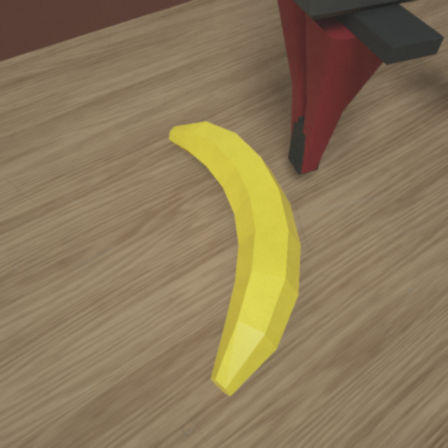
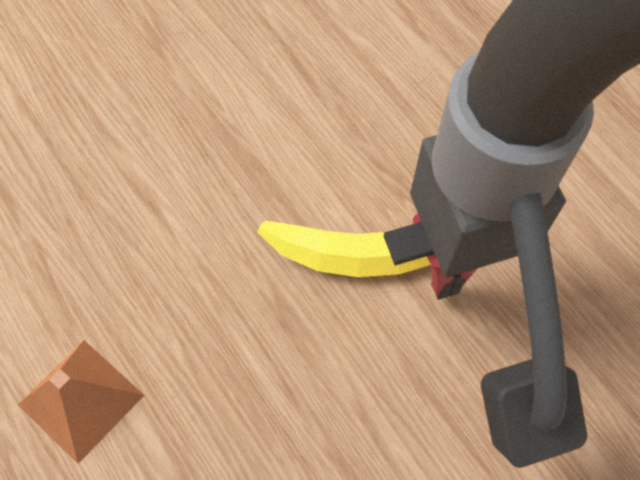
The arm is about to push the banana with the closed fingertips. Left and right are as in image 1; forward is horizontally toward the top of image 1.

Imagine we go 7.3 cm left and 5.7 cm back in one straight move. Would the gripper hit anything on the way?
Yes.
